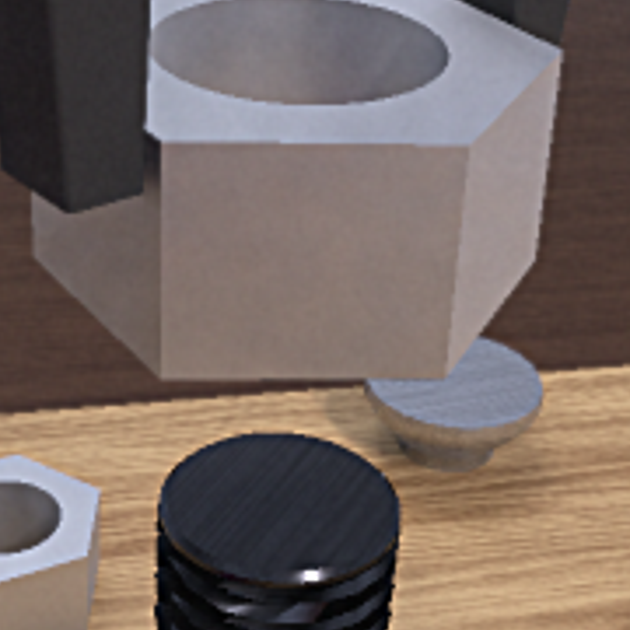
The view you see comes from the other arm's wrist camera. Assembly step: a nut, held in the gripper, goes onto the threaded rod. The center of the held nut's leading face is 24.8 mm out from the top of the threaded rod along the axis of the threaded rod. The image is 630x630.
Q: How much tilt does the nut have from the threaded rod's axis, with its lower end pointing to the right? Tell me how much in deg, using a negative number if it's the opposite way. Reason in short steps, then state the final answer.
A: Lower end at x=288, y=261
20 mm back along its center line: x=298, y=49
If it were straight, that would be at x=303, y=49
The difference has a component of 5.0 px to the left
At about 12.11 px/mm, that's 5.0 / 12.11 = 0.4 mm
Its tail end leans asin(0.4 / 20) = 1° that way, so its lower end points to the right
Final answer: 1
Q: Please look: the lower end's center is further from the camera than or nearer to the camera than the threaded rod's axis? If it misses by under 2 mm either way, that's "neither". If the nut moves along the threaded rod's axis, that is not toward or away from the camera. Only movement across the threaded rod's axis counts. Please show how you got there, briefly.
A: Lower end at x=288, y=261, threaded rod at x=280, y=497
Gap along the axis ≈ 24.8 mm
Pushed straight on, it lands at x=271, y=489
Its miss has a component of 7.1 px further from the camera
Scale that way ≈ 6.36 px/mm
Offset = 7.1 / 6.36 = 1.1 mm
Final answer: neither
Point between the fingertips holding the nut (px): x=306, y=118
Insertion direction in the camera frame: [-0.07, 0.89, 0.45]
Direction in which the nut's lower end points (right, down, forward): [-0.05, 0.88, 0.46]
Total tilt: 1 deg
